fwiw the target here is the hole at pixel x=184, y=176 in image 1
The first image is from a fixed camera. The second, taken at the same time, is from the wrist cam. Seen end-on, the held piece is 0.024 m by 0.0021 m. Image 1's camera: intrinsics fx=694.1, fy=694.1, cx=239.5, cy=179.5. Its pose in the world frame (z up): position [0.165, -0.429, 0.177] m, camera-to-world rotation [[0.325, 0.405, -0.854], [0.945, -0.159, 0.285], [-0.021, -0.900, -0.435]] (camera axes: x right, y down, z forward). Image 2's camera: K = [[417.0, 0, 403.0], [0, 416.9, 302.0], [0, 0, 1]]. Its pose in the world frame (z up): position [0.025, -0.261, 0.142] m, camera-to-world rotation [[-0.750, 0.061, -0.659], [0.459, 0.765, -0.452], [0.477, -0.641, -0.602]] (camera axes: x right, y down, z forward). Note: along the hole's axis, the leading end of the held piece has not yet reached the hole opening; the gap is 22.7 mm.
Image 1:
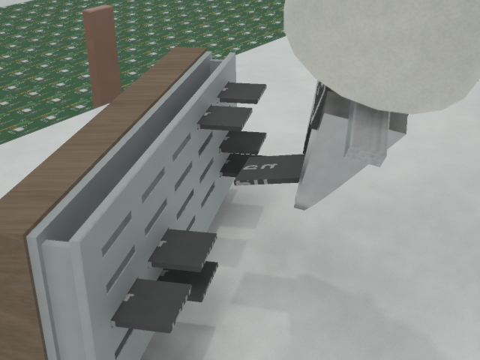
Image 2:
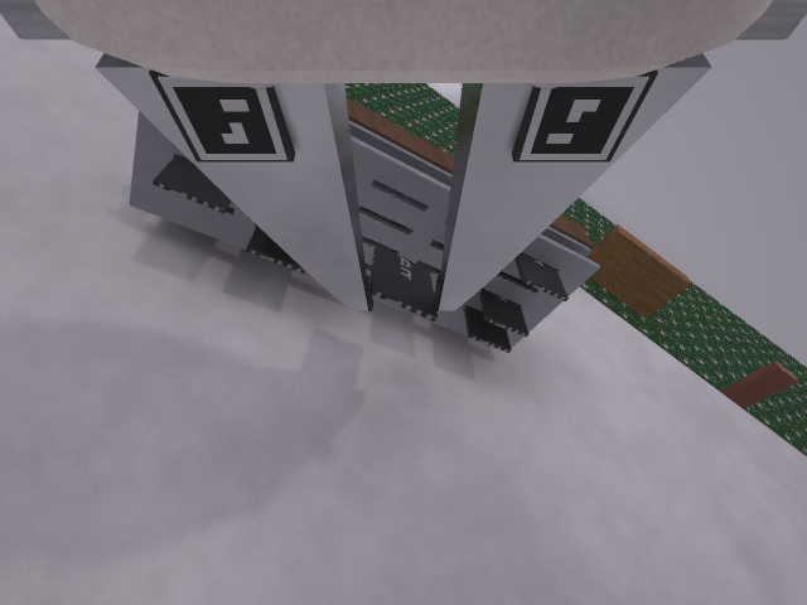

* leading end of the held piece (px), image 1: (241, 170)
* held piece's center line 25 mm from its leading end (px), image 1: (301, 167)
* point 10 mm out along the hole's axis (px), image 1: (207, 178)
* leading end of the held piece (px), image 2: (401, 259)
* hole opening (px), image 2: (385, 221)
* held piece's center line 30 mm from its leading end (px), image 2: (404, 302)
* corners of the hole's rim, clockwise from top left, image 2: (360, 206), (413, 230), (410, 236), (357, 211)
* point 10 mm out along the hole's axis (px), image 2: (385, 234)
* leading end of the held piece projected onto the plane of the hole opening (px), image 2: (401, 226)
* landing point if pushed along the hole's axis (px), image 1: (188, 166)

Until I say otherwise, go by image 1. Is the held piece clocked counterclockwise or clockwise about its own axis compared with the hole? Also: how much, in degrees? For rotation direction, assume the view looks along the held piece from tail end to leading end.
0°

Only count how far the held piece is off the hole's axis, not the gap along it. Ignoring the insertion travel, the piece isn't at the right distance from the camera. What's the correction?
Bring it closer to the camera.

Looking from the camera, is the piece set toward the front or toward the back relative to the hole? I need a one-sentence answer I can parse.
It is set toward the back.

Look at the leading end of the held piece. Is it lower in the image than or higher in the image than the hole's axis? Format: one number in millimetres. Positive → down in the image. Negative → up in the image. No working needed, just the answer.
-4.0

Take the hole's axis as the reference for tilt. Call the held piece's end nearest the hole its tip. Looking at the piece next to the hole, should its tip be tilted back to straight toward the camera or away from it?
Its tip should be tilted back toward the camera.

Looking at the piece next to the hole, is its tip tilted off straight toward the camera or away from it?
Its tip is tilted off away from the camera.

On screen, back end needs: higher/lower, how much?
Lower, 7°

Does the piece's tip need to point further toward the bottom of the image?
No

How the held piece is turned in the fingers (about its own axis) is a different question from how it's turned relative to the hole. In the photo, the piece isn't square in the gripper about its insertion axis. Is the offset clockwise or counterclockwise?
Clockwise
